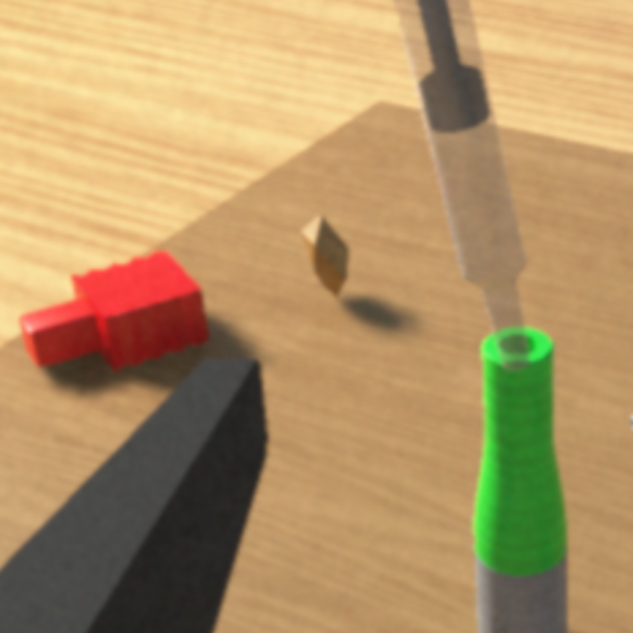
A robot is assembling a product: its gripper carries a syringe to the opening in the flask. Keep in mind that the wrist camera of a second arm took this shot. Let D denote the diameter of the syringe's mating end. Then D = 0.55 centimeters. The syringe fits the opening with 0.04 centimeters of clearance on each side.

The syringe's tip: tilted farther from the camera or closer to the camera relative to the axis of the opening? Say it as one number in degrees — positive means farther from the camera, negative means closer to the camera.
2
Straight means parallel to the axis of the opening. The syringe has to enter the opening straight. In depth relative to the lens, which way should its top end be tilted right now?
Away from the lens
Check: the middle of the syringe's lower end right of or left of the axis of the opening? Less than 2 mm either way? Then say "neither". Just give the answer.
neither
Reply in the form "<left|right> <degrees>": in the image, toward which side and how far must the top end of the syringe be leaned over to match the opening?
right 10
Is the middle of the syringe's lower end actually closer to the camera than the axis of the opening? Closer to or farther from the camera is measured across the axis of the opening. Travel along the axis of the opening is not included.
Yes
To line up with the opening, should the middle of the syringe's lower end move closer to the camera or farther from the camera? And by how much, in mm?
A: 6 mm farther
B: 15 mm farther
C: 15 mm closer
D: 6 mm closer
A
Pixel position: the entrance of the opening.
(518, 344)
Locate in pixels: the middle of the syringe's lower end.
(516, 362)
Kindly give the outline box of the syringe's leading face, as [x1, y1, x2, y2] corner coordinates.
[502, 354, 530, 370]
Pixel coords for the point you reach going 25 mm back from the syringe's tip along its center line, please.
(484, 223)
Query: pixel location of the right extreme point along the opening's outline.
(537, 344)
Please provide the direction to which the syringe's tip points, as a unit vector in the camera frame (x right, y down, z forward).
[0.17, 0.81, 0.56]
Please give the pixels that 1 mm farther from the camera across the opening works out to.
3.4
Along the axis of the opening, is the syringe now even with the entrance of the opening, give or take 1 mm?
Yes
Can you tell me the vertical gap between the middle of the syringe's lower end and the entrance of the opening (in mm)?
0
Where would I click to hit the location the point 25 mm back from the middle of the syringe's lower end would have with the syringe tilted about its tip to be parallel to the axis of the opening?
(514, 218)
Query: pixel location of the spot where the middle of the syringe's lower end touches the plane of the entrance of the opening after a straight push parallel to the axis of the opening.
(516, 365)
